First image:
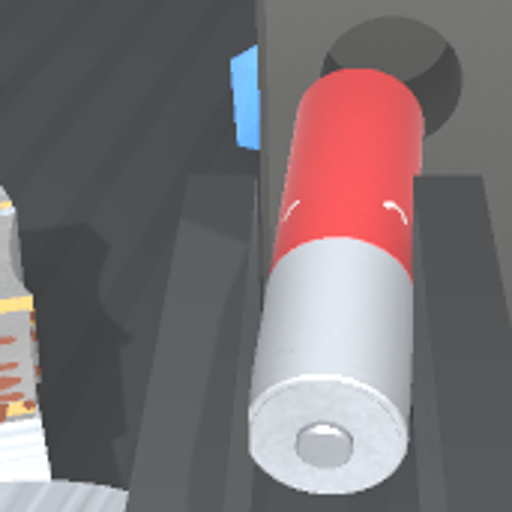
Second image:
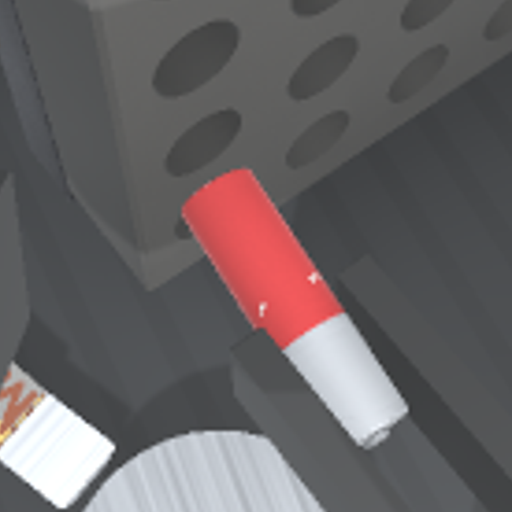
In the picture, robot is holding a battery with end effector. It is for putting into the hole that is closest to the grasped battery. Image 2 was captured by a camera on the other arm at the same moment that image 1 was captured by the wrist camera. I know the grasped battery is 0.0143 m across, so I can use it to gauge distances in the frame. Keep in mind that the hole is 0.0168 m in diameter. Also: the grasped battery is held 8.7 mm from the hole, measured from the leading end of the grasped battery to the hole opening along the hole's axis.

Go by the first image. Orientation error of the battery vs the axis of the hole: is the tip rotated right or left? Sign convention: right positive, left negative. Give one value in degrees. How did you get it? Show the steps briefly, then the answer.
Tip at [360, 120]
50 mm back along its center line: [325, 439]
If it were straight, that would be at [368, 377]
The difference has a component of 48.3 px left
At about 11.75 px/mm, that's 48.3 / 11.75 = 4.1 mm
Its back end leans asin(4.1 / 50) = 5° that way, so its tip points right
Answer: 5
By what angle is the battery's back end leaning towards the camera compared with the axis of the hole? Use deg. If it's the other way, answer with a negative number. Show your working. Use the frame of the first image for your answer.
If it were straight, the battery would be seen about 26° from end-on
It's seen about 34° from end-on
Its back end leans 34 - 26 = 8° away from the camera, so its tip points towards the camera
Answer: -8
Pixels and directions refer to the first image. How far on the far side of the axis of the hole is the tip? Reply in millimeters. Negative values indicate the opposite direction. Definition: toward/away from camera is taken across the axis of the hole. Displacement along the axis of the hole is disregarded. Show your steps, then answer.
The first image: tip at [360, 120], hole at [391, 82]
The second image: tip at [215, 191], hole at [203, 143]
Let g be the gap along the axis, d the offset away from the first image's camera, and s the offset to the right in the first image
s ≈ -3.8 mm
In the first image it looks 3.9 mm out along the axis: 0.41 g + 0.91 d + 0.02 s = 3.9
In the second image it looks 7.7 mm out along the axis: 0.91 g + 0.41 d + 0.09 s = 7.7
Solving: g = 8.6 mm, d = 0.5 mm
Answer: 0.5
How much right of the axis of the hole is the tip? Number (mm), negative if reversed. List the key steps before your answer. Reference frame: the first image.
Tip at [360, 120], hole at [391, 82]
Gap along the axis ≈ 8.7 mm
Pushed straight in, it lands at [359, 88]
Its miss has a component of 32.4 px left
Scale that way ≈ 8.49 px/mm
Offset = 32.4 / 8.49 = 3.8 mm
Answer: -3.8
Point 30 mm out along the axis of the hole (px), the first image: [400, 205]
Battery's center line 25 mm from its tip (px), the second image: [292, 309]
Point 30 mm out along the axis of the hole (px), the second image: [307, 266]
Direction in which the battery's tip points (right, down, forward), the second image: [-0.55, -0.79, 0.26]
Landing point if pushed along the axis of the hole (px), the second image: [186, 156]
